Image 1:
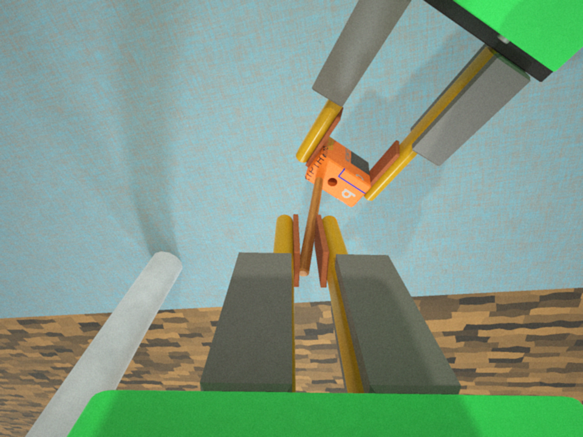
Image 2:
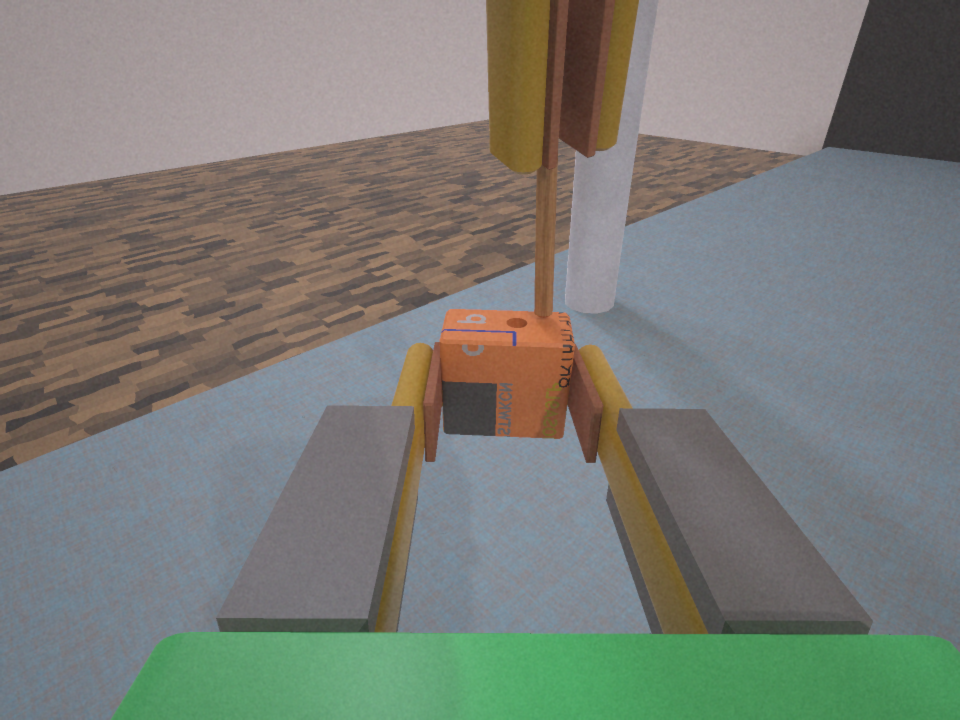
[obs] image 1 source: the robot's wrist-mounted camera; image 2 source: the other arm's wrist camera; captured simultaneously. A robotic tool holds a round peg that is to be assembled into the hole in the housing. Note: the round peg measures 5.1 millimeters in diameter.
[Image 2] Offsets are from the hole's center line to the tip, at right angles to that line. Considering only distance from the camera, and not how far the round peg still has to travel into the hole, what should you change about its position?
Move it closer to the camera
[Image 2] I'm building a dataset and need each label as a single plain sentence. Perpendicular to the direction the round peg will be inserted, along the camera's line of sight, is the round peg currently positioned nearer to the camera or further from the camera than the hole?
It is positioned further from the camera.
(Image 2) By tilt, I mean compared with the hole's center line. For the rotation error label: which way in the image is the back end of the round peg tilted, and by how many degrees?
Left, 3°
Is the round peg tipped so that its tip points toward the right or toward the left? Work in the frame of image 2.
Its tip points toward the right.
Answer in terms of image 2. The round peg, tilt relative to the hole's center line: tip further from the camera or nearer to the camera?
nearer
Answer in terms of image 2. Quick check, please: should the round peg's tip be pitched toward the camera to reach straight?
No
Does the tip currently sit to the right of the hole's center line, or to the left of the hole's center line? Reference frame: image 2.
right
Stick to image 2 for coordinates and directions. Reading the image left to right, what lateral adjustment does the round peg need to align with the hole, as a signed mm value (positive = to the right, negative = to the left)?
-7.2 mm
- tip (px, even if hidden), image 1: (319, 180)
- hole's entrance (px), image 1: (332, 182)
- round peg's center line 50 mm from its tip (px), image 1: (309, 238)
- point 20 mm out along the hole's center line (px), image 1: (330, 199)
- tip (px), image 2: (543, 315)
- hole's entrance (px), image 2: (516, 322)
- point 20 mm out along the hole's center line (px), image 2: (520, 254)
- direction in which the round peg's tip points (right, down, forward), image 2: [0.03, 0.88, 0.47]
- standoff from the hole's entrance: 1.2 mm
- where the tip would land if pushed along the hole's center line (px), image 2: (543, 318)
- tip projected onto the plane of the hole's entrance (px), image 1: (319, 179)
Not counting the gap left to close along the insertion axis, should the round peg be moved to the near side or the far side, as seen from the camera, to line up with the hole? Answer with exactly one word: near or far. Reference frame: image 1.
far
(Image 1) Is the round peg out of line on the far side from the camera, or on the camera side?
On the camera side, 0.8 mm.
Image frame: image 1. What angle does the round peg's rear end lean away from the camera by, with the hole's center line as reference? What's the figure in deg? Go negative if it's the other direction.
+5
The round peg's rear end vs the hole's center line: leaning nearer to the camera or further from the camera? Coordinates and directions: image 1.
further
